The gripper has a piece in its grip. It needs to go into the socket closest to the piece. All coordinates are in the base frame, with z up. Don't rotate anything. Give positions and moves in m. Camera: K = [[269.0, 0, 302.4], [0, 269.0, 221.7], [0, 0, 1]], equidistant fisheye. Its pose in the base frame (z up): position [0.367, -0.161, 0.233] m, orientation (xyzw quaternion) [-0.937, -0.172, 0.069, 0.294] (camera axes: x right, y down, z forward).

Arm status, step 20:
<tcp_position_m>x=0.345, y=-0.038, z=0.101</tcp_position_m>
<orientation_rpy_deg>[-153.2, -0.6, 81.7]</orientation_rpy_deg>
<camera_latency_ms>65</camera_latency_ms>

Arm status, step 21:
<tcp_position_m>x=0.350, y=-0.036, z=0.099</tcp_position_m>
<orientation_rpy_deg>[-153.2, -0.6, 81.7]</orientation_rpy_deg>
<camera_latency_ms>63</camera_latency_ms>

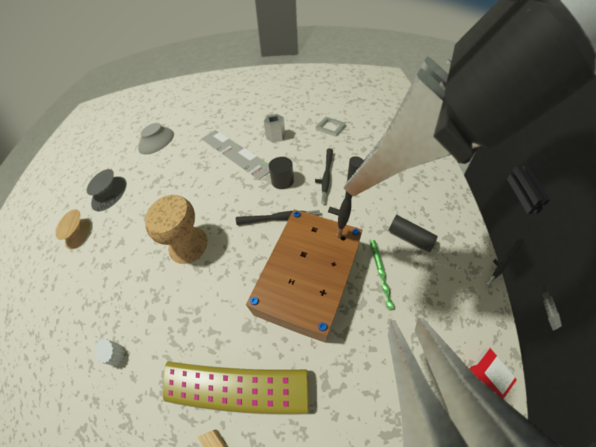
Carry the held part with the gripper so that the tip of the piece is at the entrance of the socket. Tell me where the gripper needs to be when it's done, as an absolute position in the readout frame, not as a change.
x=0.354, y=-0.037, z=0.097
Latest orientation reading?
[-153.2, -0.6, 81.7]
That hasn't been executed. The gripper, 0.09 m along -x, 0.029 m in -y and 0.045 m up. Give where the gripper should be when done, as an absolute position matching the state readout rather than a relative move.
x=0.260, y=-0.065, z=0.144
